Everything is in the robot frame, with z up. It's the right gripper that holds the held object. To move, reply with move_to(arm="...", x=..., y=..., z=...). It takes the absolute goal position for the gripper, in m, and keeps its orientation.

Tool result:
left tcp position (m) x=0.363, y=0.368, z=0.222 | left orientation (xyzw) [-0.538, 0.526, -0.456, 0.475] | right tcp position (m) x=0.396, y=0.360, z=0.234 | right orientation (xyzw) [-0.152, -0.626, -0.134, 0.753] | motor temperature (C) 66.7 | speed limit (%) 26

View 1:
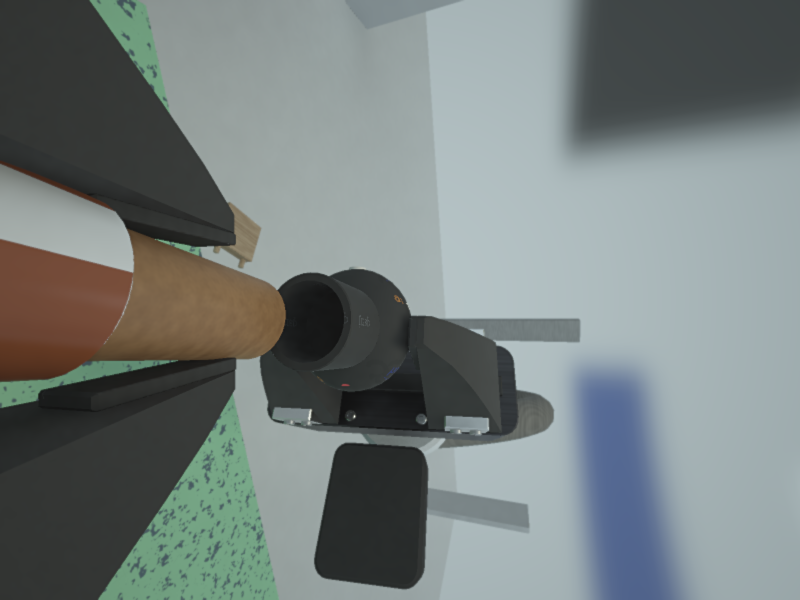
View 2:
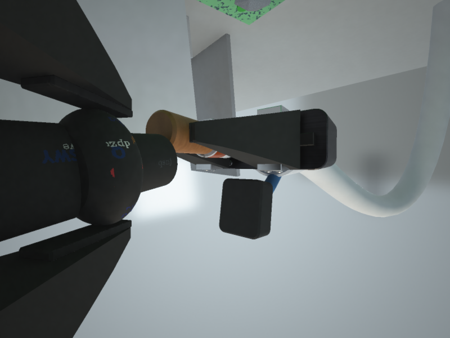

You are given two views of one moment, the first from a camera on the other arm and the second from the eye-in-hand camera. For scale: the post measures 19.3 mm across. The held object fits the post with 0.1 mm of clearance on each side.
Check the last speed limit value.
26%
